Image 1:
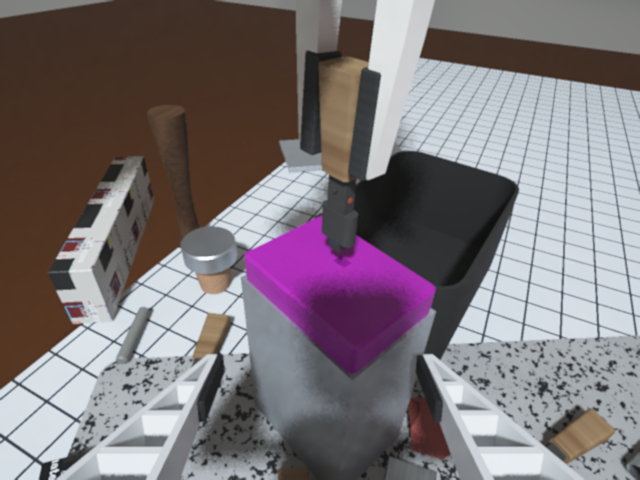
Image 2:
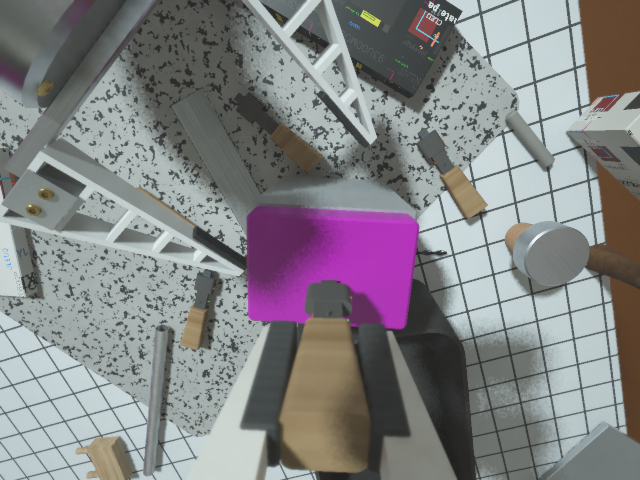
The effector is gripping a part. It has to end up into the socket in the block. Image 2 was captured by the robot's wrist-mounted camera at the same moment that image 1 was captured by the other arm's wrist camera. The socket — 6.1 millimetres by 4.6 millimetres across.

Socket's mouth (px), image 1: (342, 261)
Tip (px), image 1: (337, 247)
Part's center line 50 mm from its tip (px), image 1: (346, 121)
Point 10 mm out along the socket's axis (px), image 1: (343, 242)
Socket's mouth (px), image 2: (332, 285)
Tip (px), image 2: (328, 284)
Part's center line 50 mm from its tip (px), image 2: (326, 378)
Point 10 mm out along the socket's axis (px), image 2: (332, 297)
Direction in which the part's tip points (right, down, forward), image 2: [0.04, -0.29, 0.96]
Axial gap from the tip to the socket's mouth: 1.17 cm
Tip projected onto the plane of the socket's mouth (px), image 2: (329, 272)
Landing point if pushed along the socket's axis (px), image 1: (335, 270)
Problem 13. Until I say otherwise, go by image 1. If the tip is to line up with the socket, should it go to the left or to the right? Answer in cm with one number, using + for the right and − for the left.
0.25
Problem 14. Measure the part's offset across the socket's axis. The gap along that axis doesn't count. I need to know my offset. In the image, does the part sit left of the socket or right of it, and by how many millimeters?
Left of it, 2.5 mm
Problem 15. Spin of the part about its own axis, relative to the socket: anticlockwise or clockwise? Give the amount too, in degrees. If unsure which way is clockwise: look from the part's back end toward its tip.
Anticlockwise, 2°
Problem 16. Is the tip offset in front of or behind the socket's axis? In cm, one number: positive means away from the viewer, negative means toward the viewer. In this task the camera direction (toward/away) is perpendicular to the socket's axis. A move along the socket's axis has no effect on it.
-0.54
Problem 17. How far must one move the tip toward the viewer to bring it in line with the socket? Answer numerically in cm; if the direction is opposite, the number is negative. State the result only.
-0.54
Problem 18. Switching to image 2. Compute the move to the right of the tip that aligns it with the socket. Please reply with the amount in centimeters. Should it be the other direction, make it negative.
0.16
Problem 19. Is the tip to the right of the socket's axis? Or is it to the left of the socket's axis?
Left
